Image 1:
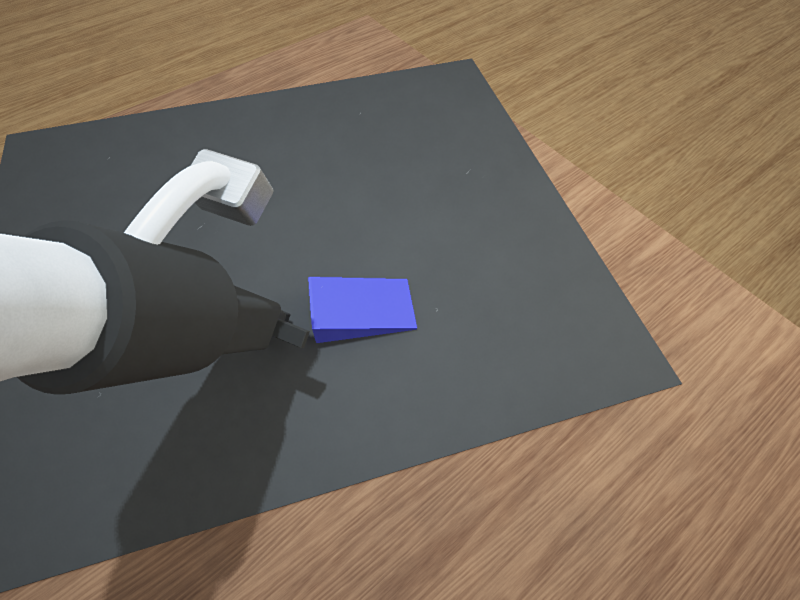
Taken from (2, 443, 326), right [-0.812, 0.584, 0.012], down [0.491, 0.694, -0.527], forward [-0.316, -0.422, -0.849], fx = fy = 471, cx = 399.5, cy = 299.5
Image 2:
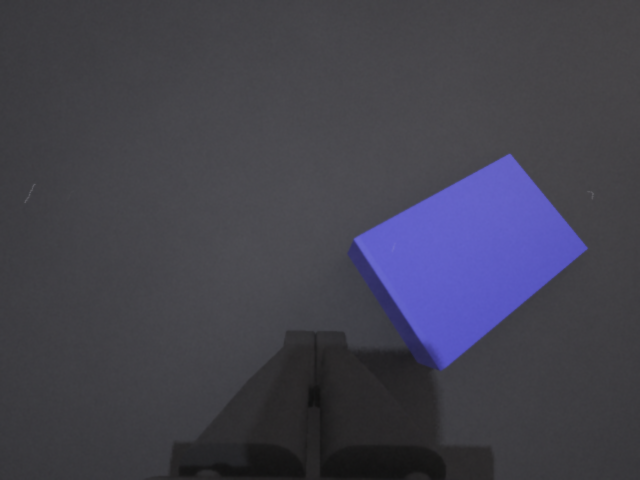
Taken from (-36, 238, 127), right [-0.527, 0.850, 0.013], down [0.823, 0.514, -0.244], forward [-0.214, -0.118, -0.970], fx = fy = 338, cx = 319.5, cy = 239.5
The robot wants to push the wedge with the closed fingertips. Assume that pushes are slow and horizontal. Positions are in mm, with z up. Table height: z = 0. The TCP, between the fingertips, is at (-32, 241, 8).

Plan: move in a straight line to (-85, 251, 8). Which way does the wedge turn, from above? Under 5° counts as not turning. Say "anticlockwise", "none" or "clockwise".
clockwise

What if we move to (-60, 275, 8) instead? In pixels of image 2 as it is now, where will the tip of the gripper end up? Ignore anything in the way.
(442, 321)

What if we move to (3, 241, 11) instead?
(254, 442)
